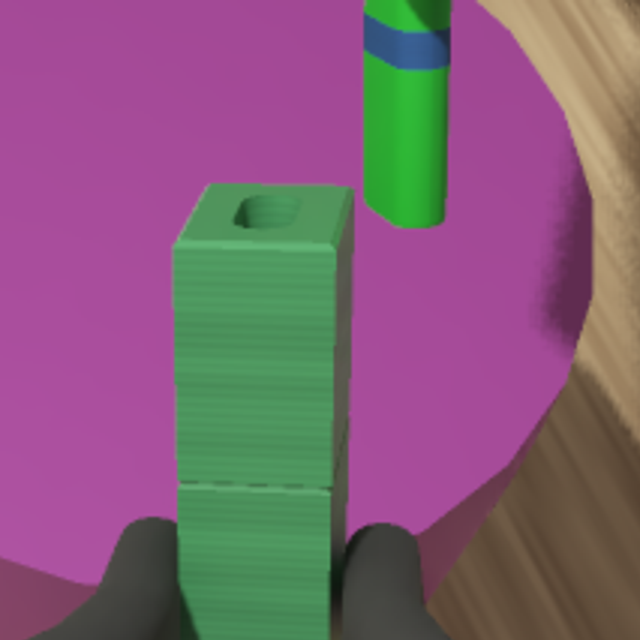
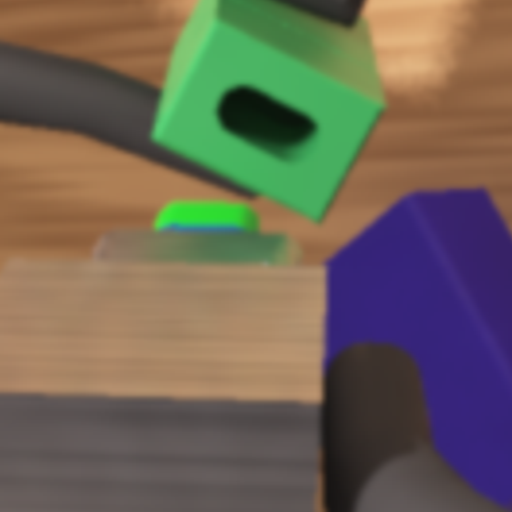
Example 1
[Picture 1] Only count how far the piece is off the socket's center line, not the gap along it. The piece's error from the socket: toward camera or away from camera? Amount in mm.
Toward camera, 1.1 mm.
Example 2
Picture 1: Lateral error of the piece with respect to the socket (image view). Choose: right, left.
Right
